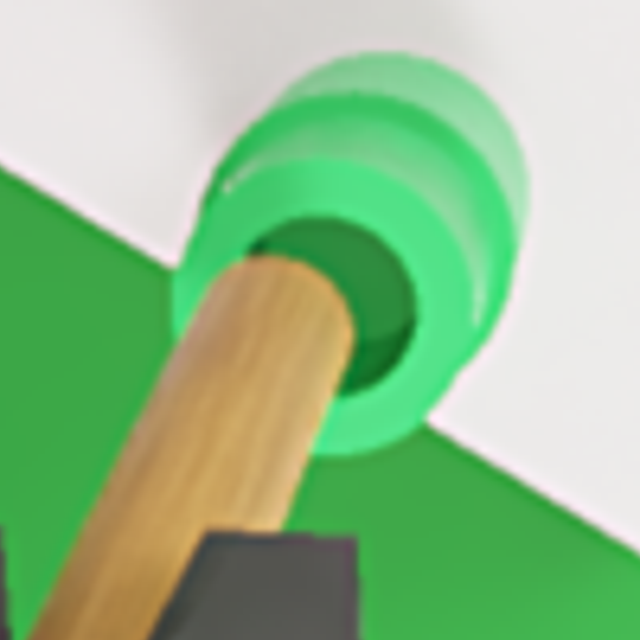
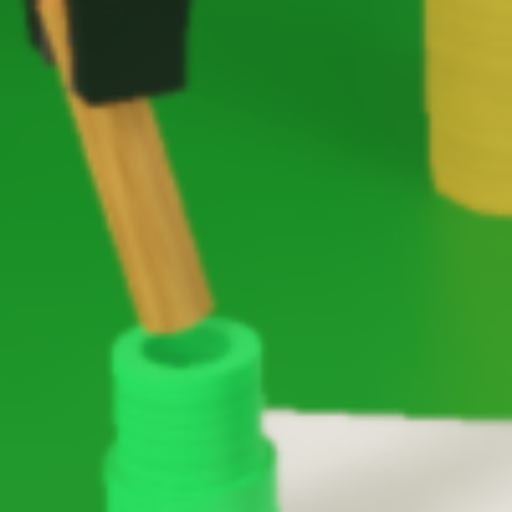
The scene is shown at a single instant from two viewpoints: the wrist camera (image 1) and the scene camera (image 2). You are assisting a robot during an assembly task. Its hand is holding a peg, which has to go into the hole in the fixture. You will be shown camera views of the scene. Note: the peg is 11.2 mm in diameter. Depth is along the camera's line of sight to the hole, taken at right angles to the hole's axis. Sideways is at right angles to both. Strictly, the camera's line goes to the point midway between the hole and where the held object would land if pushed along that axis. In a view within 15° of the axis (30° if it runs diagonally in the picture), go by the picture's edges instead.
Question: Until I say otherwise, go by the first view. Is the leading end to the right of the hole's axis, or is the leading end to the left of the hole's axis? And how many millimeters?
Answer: Left, 2.3 mm
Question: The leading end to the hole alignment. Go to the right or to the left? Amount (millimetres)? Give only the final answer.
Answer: Right, 2.3 mm
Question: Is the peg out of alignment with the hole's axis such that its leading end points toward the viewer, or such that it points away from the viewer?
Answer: Toward
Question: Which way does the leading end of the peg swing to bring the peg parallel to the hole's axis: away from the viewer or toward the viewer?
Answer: Away
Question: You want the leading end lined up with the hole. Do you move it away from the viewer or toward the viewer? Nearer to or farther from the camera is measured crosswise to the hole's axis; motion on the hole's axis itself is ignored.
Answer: Toward
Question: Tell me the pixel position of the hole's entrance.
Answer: (322, 308)
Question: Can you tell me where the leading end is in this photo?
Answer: (274, 327)
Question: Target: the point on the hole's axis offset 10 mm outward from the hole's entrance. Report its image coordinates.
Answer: (302, 345)
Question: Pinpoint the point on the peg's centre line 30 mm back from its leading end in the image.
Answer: (167, 561)
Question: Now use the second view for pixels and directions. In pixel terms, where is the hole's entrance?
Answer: (186, 347)
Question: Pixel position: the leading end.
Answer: (177, 314)
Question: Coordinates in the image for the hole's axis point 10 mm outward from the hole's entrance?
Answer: (183, 285)
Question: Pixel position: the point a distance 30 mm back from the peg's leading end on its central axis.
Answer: (120, 137)
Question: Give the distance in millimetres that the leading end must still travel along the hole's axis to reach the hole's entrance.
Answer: 4.2 mm
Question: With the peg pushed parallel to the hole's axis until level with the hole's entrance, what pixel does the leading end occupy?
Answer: (178, 340)
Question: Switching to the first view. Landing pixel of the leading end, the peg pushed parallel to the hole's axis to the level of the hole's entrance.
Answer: (283, 312)
